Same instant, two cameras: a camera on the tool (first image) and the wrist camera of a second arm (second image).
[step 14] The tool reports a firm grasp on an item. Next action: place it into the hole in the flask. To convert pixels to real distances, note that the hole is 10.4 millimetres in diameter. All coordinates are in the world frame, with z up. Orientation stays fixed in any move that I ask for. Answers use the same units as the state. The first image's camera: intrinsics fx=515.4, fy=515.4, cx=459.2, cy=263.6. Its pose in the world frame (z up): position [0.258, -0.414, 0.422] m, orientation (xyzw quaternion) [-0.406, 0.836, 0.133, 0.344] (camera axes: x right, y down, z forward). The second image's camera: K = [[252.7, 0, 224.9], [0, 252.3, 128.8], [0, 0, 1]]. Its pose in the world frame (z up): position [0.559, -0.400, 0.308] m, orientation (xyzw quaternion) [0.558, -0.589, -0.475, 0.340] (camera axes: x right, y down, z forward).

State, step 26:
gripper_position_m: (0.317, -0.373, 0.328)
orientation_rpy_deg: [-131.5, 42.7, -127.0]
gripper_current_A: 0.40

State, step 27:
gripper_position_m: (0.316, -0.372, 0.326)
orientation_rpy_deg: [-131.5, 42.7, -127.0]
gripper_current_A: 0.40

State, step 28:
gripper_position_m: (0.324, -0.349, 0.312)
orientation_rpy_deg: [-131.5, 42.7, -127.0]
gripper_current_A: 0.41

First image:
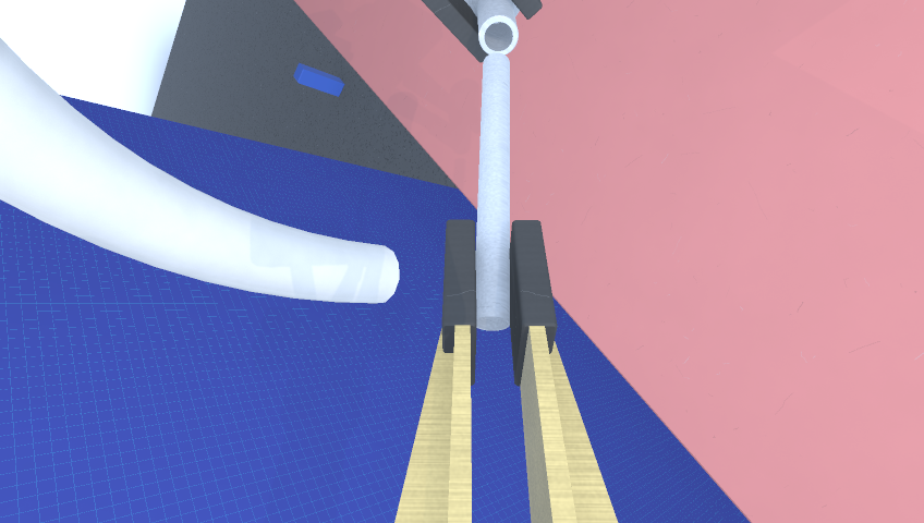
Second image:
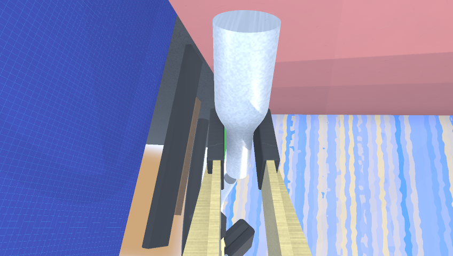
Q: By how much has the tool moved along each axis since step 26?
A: (0.007, 0.024, -0.016)
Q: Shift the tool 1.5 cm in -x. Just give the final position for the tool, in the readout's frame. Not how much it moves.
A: (0.309, -0.349, 0.312)
